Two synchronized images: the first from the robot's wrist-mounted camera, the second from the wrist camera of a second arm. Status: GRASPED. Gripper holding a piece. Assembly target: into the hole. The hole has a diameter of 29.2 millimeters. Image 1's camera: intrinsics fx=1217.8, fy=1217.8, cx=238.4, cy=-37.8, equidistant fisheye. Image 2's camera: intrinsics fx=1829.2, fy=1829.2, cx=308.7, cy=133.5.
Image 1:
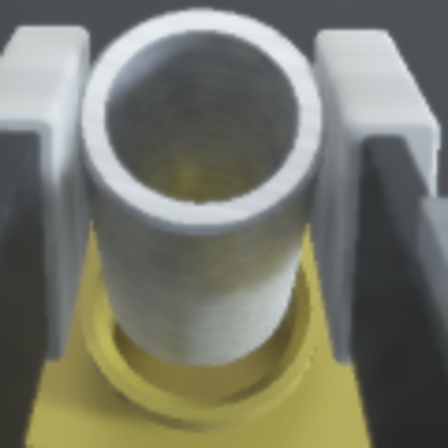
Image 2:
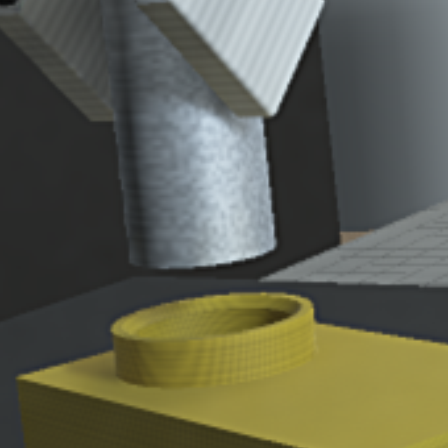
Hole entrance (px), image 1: (201, 302)
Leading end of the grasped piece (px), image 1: (198, 277)
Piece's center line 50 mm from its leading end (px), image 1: (201, 122)
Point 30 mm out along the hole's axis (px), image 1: (202, 232)
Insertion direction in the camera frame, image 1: [-0.03, 0.56, 0.83]
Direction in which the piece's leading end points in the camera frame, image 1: [-0.04, 0.56, 0.83]
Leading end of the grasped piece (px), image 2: (202, 252)
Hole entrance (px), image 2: (212, 316)
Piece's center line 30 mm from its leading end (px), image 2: (185, 89)
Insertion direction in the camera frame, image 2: [0.11, 0.99, 0.11]
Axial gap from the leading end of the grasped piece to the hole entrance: 11.8 mm
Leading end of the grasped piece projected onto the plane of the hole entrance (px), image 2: (210, 315)
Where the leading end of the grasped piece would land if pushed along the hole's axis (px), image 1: (198, 302)
